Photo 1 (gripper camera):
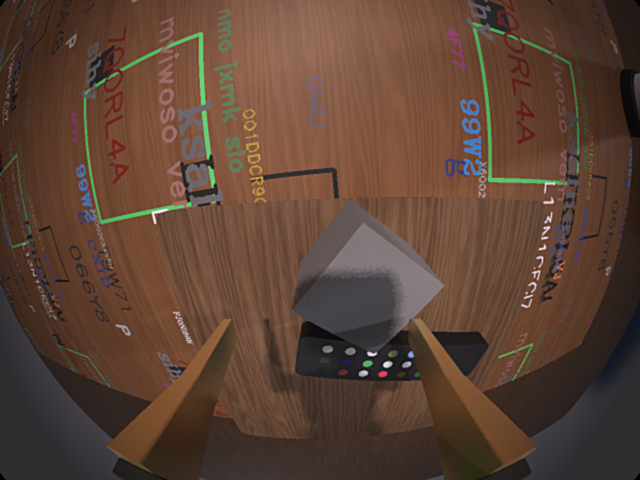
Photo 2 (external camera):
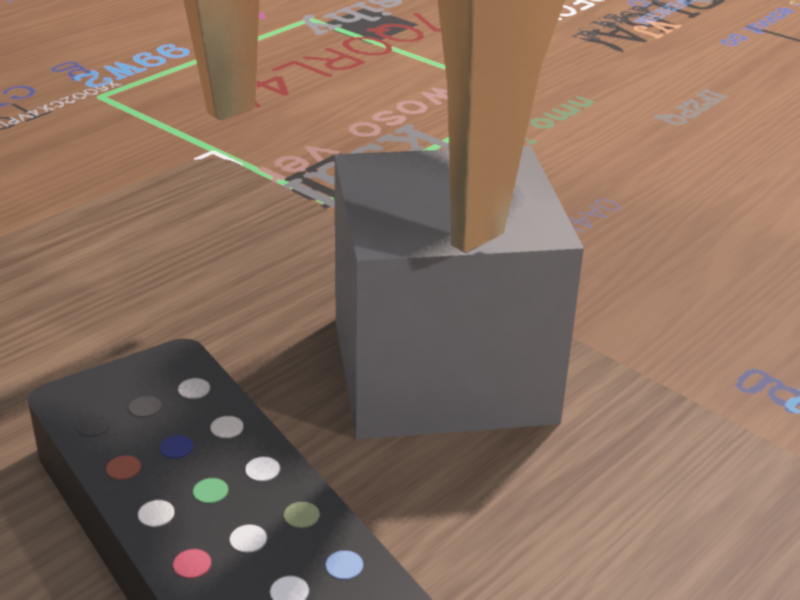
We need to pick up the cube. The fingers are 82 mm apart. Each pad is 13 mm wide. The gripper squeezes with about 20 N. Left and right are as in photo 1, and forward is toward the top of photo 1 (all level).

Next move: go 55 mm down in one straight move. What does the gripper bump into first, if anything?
The cube
